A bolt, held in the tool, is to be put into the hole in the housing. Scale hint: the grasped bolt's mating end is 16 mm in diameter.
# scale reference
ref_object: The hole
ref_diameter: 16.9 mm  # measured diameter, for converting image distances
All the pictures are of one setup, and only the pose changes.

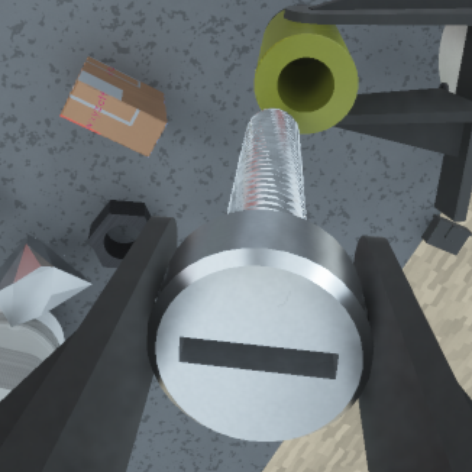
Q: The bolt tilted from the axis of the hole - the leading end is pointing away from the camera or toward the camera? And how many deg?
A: Away, 3 degrees
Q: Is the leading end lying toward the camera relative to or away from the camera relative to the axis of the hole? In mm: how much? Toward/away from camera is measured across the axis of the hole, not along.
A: Away, 13.1 mm
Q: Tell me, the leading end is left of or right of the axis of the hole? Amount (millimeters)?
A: Left, 9.9 mm
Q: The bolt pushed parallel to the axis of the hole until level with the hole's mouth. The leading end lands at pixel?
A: (272, 127)

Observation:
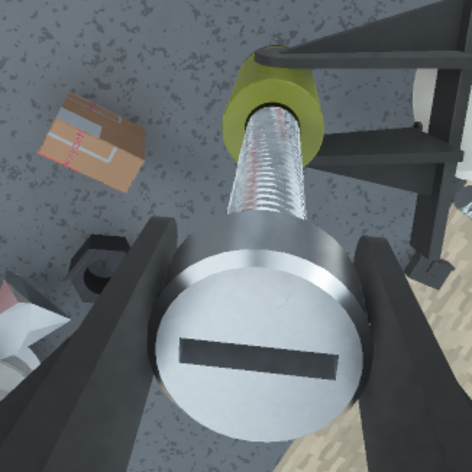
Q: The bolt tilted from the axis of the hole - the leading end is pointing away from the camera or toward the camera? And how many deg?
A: 0 degrees
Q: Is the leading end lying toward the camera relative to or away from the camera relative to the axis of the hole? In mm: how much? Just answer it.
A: 0.0 mm
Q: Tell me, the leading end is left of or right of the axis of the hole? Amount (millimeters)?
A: 0.0 mm
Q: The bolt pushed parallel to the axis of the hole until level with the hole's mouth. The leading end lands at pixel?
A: (272, 129)

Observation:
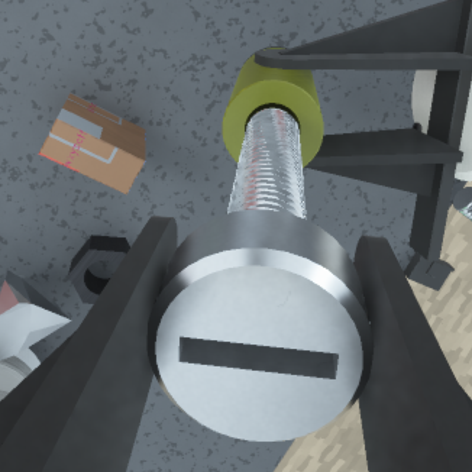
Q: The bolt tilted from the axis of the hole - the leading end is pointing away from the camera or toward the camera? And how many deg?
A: 0 degrees
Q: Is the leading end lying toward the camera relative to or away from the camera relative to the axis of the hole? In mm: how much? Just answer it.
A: 0.0 mm
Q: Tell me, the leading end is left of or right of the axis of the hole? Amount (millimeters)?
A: 0.0 mm
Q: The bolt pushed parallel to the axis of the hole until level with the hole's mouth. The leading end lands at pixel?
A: (272, 130)

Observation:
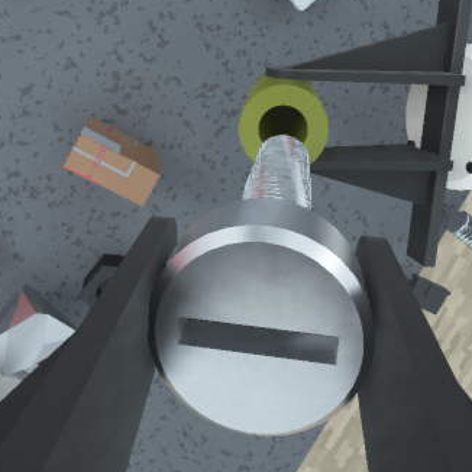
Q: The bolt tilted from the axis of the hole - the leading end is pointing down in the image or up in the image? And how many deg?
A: 0 degrees
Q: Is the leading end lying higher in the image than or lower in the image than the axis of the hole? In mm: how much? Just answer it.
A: Lower, 4.4 mm
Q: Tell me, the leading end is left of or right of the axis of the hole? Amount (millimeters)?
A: Left, 0.2 mm
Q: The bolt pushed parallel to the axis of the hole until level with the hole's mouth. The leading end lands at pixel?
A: (282, 142)

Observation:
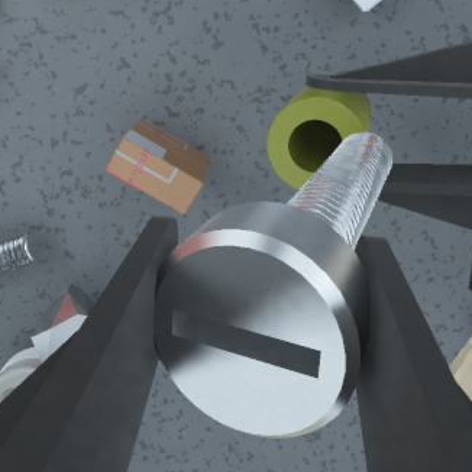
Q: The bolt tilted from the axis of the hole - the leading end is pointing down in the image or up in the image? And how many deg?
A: Up, 1 degree
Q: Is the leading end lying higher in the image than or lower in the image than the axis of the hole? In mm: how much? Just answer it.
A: Lower, 0.7 mm
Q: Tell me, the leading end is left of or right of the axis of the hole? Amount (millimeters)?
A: Right, 15.1 mm
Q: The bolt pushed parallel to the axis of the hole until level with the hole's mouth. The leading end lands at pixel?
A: (365, 151)

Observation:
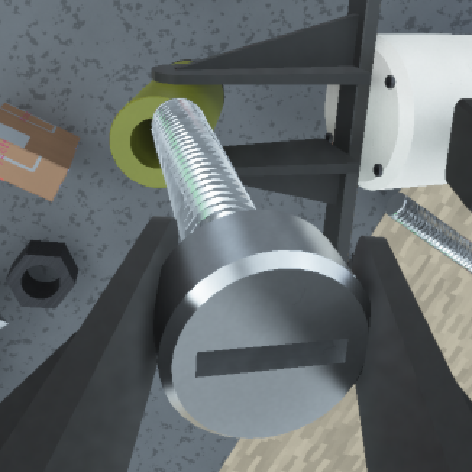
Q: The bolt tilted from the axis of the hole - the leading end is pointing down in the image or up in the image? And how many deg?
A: Up, 2 degrees
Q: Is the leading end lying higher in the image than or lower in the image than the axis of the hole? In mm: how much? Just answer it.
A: Higher, 9.7 mm
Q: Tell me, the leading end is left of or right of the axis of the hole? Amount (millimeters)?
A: Right, 8.6 mm
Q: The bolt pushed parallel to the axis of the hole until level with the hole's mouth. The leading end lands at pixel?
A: (182, 114)
